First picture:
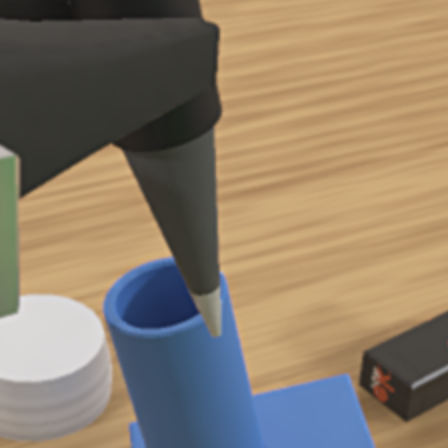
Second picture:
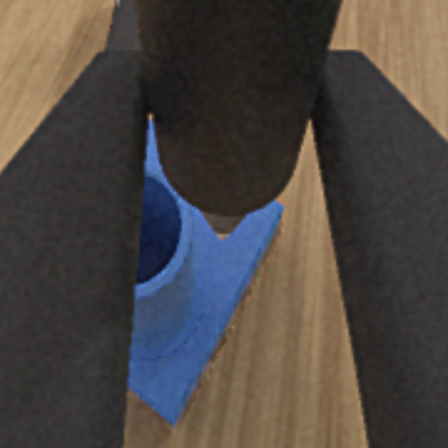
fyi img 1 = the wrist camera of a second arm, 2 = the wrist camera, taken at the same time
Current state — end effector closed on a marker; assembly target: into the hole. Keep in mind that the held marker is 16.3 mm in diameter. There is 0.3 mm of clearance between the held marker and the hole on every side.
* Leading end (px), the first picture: (216, 333)
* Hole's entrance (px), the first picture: (163, 293)
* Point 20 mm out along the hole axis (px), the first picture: (136, 193)
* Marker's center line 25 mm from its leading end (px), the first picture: (183, 200)
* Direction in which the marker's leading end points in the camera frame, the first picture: [0.22, 0.81, 0.55]
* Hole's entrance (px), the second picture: (128, 225)
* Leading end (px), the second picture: (222, 234)
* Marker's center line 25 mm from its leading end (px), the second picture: (225, 179)
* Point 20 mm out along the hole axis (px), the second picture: (116, 183)
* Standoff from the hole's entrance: 0.2 mm
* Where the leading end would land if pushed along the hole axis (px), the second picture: (222, 234)
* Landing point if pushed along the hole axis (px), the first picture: (216, 334)
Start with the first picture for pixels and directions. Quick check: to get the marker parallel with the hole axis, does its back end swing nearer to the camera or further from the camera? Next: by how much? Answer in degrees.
0°
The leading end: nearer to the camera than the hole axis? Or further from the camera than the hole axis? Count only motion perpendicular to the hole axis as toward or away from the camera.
Nearer
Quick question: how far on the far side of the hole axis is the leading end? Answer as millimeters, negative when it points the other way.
-13.6
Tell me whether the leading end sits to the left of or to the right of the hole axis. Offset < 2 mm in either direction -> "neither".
Right
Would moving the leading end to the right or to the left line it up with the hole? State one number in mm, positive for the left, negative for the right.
6.5
